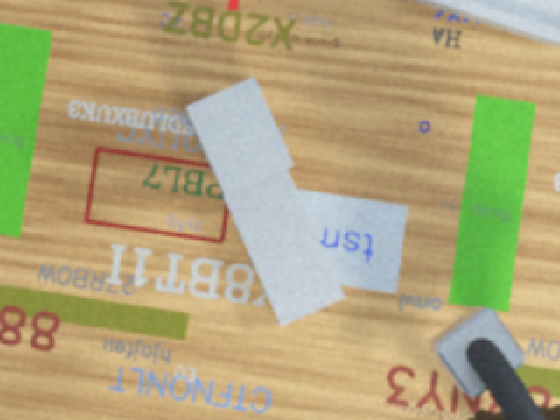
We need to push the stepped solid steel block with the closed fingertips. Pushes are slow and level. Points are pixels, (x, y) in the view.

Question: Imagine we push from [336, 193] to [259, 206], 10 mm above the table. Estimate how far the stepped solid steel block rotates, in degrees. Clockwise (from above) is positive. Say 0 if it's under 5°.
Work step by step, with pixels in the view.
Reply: In the view, it goes mostly left.
The center of mass is at [250, 168].
The push's line passes below the center of mass.
Pushing left, below the center of mass, turns it clockwise.
Answer: 31
